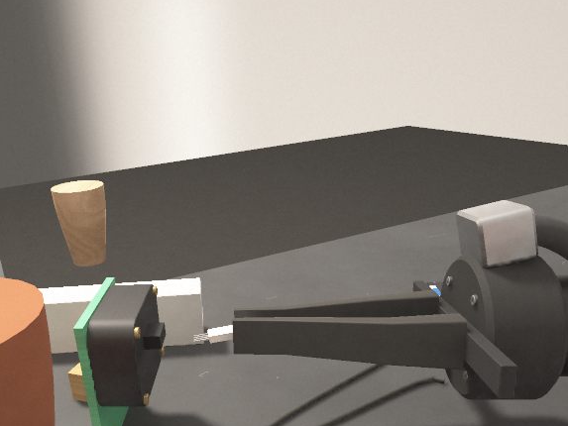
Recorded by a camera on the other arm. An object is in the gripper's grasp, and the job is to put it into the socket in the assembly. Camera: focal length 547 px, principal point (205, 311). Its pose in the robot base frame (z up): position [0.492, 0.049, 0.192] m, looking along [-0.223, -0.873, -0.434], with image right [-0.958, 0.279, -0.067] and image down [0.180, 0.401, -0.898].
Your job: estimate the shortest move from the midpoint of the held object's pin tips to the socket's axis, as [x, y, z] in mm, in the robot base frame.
[0.0, 0.0, 2.2]
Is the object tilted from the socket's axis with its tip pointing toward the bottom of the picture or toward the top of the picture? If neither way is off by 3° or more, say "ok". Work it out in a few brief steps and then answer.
Tip at (193, 339)
10 mm back along its center line: (213, 335)
If it were straight, that would be at (213, 338)
The difference has a component of 3.3 px toward the top of the picture
At about 1.99 px/mm, that's 3.3 / 1.99 = 1.7 mm
Its rear end leans asin(1.7 / 10) = 10° that way, so its tip points toward the bottom of the picture
Answer: Down
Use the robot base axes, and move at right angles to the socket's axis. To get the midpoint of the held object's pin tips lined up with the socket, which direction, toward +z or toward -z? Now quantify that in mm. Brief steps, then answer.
Move toward the bottom of the picture ≈ -2.0 mm, along [0.18, 0.45, -0.88]
Move away from the viewer ≈ -1.0 mm, along [-0.32, -0.82, -0.48]
z: -2.0 × -0.88 + -1.0 × -0.48 = 2.2 mm
Answer: +z, 2.2 mm
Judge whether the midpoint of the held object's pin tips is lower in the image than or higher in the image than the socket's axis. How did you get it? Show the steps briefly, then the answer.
Tip at (193, 339), socket at (162, 335)
Gap along the axis ≈ 15.6 mm
Pushed straight in, it lands at (163, 339)
Its miss has a component of 3.9 px toward the bottom of the picture
Scale that way ≈ 1.98 px/mm
Offset = 3.9 / 1.98 = 2.0 mm
Answer: Lower
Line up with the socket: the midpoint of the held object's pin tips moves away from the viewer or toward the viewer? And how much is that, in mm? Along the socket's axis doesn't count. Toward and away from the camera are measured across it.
Unclear from this view: somewhere between 4.0 mm toward and 8.0 mm away. A closer look or another angle would help.
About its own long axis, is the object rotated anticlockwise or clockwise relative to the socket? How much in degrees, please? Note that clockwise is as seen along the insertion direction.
Hard to tell from this view: somewhere between 33° clockwise and 5° clockwise. A closer look or another angle would help.
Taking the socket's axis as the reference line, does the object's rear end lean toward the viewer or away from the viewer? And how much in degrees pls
Away, 5°
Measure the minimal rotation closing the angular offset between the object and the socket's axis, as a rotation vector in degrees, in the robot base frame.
[-2, -6, -9]
